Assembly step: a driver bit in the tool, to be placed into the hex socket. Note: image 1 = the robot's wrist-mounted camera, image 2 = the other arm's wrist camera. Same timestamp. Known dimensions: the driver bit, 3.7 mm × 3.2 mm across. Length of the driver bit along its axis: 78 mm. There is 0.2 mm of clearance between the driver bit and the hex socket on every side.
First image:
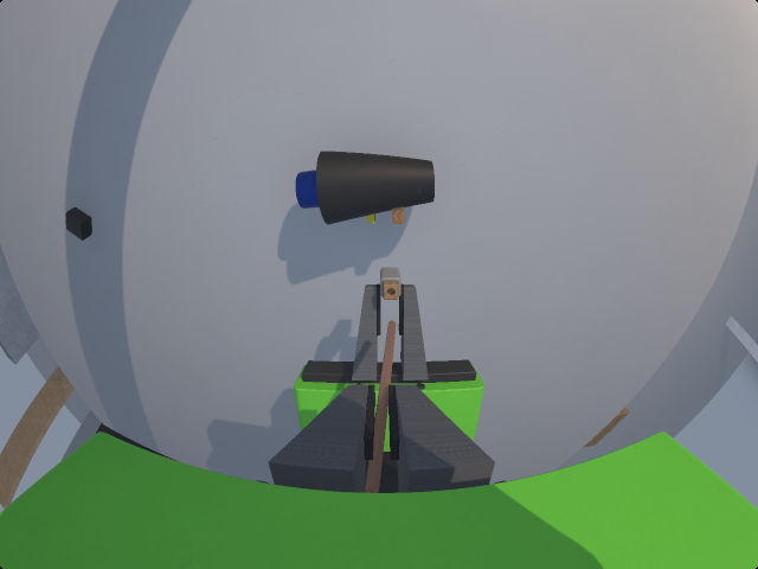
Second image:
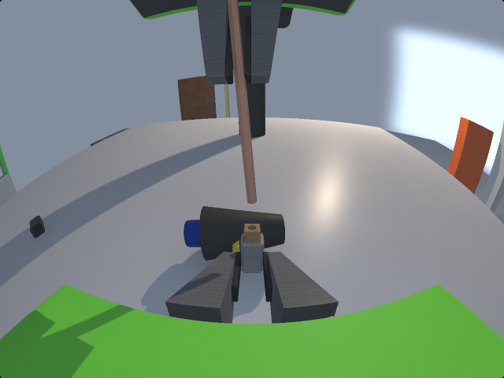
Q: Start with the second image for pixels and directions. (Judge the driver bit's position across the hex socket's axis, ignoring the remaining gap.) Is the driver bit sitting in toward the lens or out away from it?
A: in
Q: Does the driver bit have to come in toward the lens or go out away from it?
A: out
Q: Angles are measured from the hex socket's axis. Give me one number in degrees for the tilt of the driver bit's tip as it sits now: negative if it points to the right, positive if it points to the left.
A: -5°
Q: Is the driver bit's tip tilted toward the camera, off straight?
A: No.
